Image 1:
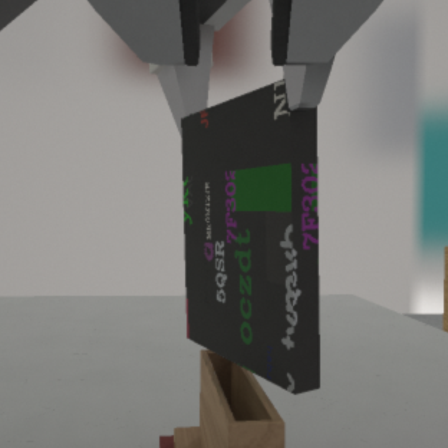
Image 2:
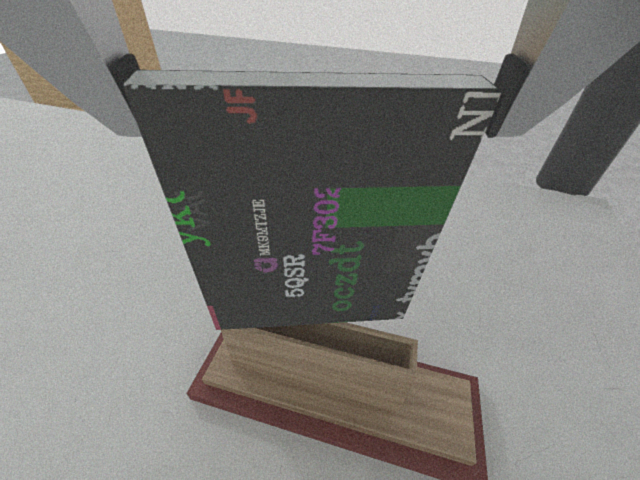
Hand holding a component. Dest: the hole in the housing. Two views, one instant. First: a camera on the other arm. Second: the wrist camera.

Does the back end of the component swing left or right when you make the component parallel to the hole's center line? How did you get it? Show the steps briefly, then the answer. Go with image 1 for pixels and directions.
Bottom at [242, 360]
50 mm back along its center line: [240, 231]
If it were straight, that would be at [244, 231]
The difference has a component of 4.4 px left
At about 2.6 px/mm, that's 4.4 / 2.6 = 1.7 mm
Its back end leans asin(1.7 / 50) = 2° that way, so its bottom points right
So: Right
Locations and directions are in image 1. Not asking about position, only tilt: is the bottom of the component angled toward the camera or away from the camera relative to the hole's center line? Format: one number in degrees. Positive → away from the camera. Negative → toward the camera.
2
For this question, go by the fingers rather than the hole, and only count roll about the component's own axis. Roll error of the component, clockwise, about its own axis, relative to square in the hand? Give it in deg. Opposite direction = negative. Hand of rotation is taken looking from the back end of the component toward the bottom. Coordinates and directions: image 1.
-5
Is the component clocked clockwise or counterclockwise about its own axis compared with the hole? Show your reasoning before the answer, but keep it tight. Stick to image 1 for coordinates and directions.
Across its bottom, its midline runs from [232, 362] to [253, 357]
Matched to the hole, that would run from [230, 360] to [254, 359]
So it's rolled about 21° counterclockwise
So: Counterclockwise
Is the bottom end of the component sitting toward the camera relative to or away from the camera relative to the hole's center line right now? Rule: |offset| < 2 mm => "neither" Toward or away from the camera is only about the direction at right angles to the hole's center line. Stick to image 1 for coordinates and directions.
Away
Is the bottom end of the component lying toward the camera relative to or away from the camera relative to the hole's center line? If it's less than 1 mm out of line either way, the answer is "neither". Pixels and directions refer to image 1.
Away
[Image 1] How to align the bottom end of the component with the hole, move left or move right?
Left
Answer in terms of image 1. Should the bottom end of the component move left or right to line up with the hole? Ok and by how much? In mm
Left, 3.4 mm
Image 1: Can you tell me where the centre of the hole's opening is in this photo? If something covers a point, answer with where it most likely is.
[233, 377]
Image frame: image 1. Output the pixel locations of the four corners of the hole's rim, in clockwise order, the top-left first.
[207, 351], [231, 350], [273, 418], [236, 420]
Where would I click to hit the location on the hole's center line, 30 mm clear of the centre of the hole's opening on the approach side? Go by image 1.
[234, 299]
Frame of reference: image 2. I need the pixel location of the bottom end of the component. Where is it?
[311, 314]
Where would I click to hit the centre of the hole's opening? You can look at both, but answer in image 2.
[317, 331]
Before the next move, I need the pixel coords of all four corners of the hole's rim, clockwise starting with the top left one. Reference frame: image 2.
[238, 300], [411, 343], [409, 368], [227, 319]
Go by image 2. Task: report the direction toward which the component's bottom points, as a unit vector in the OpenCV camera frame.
[-0.04, 0.70, 0.71]
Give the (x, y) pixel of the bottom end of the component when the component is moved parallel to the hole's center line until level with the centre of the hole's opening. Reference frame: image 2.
[311, 321]
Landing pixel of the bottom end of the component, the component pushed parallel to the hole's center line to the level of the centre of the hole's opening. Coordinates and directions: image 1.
[242, 374]
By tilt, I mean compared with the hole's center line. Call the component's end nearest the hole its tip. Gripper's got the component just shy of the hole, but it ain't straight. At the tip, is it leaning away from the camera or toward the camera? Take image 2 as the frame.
Away
